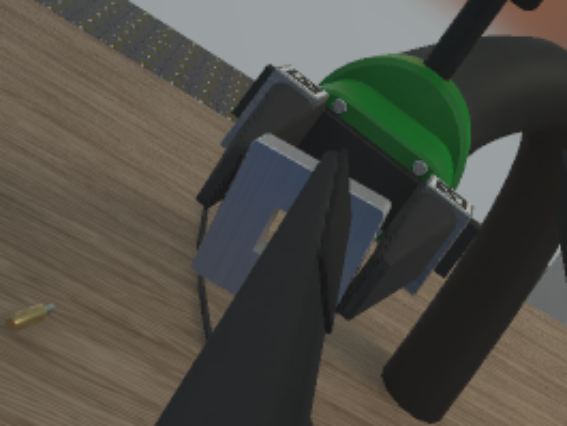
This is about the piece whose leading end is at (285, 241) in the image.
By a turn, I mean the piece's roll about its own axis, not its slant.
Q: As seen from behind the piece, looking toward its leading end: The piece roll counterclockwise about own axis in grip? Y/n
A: No
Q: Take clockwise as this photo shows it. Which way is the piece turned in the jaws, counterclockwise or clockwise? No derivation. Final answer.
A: Counterclockwise
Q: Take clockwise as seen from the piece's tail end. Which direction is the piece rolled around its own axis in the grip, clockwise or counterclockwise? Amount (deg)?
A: 9° clockwise
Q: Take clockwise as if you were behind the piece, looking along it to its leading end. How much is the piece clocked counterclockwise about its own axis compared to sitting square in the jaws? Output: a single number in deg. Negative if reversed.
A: -9
